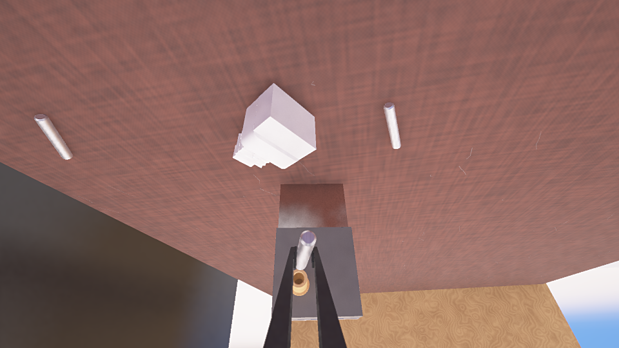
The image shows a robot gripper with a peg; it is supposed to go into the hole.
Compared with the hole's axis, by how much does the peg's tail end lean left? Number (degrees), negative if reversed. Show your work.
Leading end at (300, 264)
50 mm back along its center line: (307, 241)
If it were straight, that would be at (299, 239)
The difference has a component of 8.2 px right
At about 1.87 px/mm, that's 8.2 / 1.87 = 4.4 mm
Its tail end leans asin(4.4 / 50) = 5° that way, so its leading end points left
Final answer: -5

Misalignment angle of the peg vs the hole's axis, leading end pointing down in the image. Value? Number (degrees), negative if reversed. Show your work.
Leading end at (300, 264)
50 mm back along its center line: (307, 241)
If it were straight, that would be at (299, 239)
The difference has a component of 1.8 px down in the image
At about 1.82 px/mm, that's 1.8 / 1.82 = 1.0 mm
Its tail end leans asin(1.0 / 50) = 1° that way, so its leading end points up in the image
Final answer: -1

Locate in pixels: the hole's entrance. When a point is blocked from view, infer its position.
(298, 278)

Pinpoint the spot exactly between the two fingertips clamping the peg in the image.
(303, 249)

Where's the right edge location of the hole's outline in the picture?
(304, 278)

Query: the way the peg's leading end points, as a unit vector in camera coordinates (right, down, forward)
[-0.10, 0.55, 0.83]
